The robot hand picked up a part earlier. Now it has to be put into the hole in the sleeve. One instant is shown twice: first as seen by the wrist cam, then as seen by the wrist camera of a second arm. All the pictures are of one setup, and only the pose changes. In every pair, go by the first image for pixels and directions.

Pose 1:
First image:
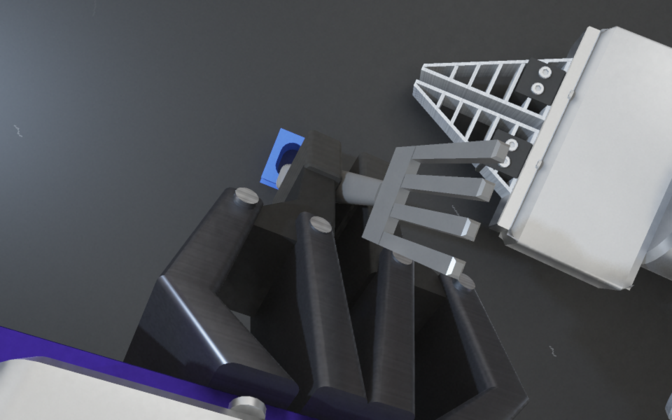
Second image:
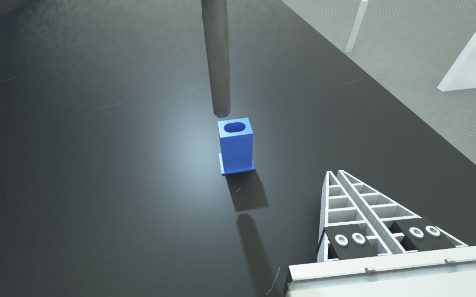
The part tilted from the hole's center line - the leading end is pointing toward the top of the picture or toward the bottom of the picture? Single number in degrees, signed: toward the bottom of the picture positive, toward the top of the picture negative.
-3

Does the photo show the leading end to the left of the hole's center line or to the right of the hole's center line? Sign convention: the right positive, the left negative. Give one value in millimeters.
-2.3
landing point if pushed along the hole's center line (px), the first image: [284, 178]

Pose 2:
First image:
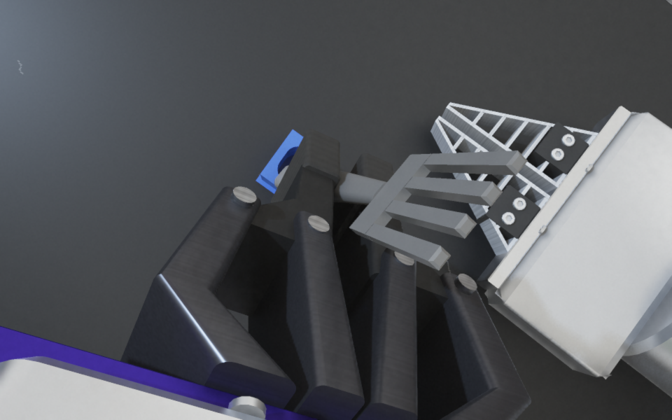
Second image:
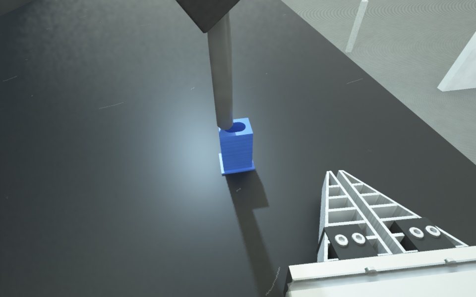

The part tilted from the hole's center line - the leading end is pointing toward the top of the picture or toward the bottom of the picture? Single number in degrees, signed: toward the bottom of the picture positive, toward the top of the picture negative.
-5

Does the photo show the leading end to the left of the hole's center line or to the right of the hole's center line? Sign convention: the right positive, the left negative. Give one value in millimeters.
-3.9
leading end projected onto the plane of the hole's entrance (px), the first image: [284, 177]

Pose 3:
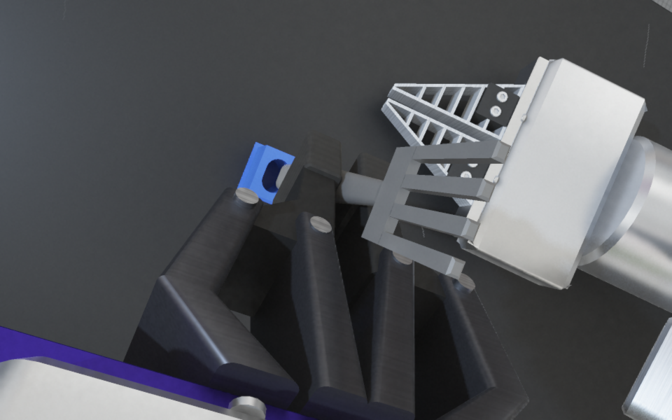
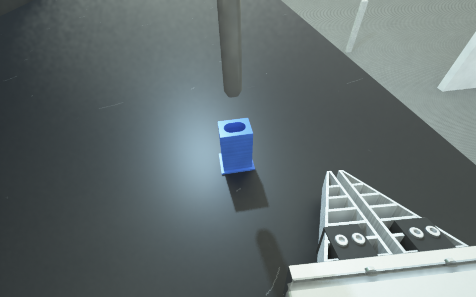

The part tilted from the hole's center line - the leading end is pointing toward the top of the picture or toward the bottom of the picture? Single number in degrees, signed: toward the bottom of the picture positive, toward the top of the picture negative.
0

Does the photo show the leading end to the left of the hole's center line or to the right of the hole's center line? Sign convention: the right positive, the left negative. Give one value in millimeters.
0.0
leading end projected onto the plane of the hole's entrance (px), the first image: [275, 176]

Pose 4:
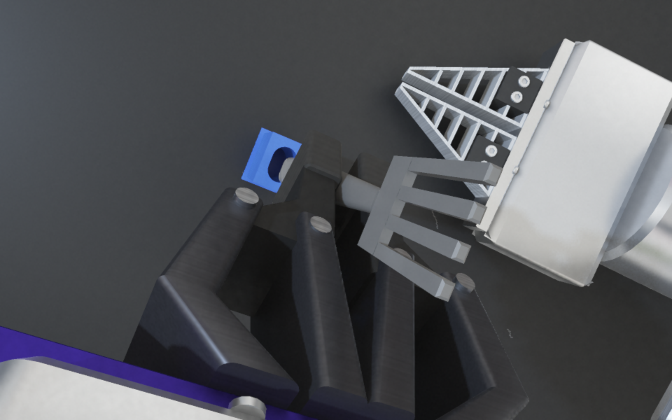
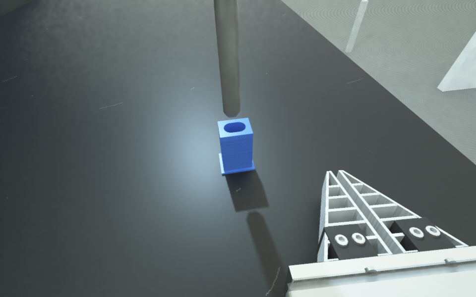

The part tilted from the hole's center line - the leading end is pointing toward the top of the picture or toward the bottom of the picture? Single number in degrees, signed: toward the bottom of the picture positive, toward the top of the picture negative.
0

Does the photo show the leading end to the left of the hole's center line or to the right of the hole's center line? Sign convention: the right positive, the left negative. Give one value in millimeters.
0.4
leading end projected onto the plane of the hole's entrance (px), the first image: [283, 169]

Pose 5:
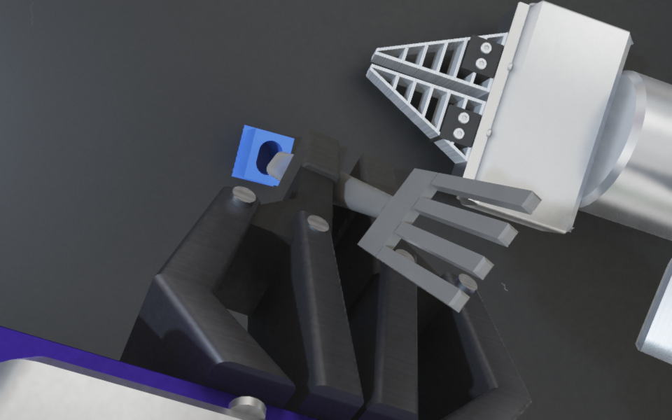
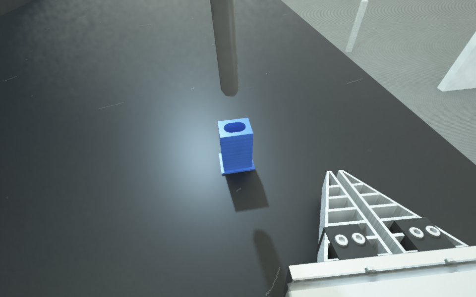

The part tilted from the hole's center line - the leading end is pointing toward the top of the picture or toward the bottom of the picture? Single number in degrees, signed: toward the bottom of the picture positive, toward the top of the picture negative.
-2

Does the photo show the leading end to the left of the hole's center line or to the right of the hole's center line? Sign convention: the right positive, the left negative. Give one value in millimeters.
-1.0
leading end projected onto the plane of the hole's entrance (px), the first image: [267, 161]

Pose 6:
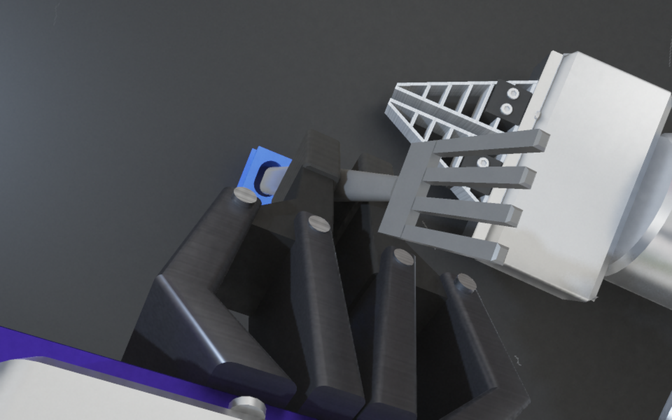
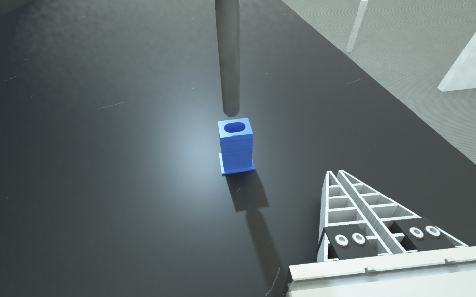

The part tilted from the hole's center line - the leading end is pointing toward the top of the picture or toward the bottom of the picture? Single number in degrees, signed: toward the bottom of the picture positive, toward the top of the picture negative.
-3

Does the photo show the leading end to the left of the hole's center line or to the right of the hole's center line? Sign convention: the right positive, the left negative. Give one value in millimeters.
-1.1
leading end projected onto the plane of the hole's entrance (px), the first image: [266, 181]
